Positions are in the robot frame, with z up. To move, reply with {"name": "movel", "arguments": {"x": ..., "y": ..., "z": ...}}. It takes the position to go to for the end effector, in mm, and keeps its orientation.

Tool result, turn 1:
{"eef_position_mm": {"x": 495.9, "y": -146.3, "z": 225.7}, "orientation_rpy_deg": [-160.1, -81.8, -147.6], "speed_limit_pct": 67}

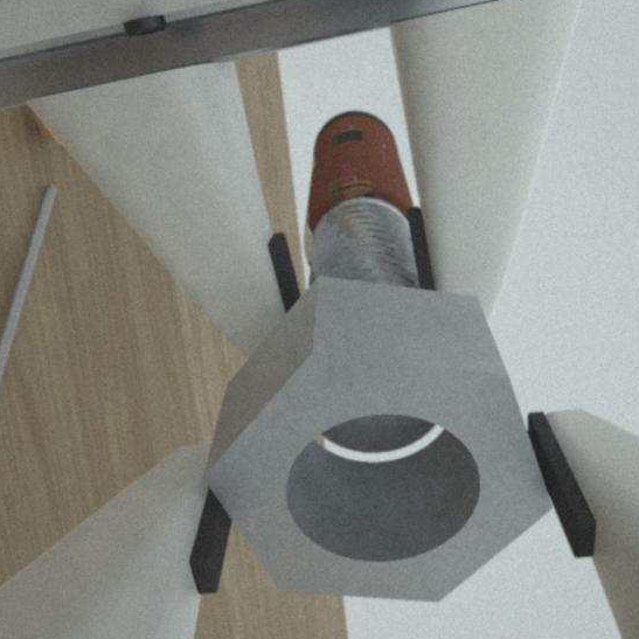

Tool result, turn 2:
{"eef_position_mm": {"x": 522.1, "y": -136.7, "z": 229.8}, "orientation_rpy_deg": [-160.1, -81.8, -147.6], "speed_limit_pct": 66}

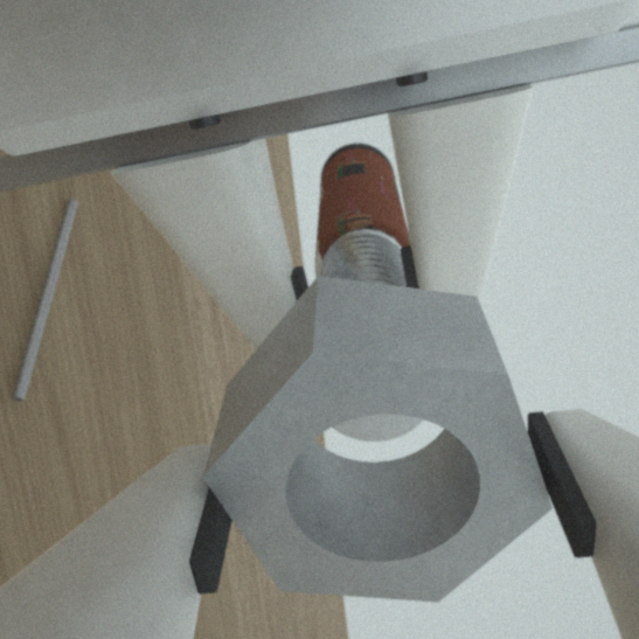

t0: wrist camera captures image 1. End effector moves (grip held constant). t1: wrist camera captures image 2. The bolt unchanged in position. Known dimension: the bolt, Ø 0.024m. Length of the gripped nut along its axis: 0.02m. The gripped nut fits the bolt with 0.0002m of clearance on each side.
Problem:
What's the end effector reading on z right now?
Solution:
229.8
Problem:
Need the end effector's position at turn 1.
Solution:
{"x": 495.9, "y": -146.3, "z": 225.7}
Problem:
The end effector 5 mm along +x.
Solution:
{"name": "movel", "arguments": {"x": 527.1, "y": -136.7, "z": 229.8}}
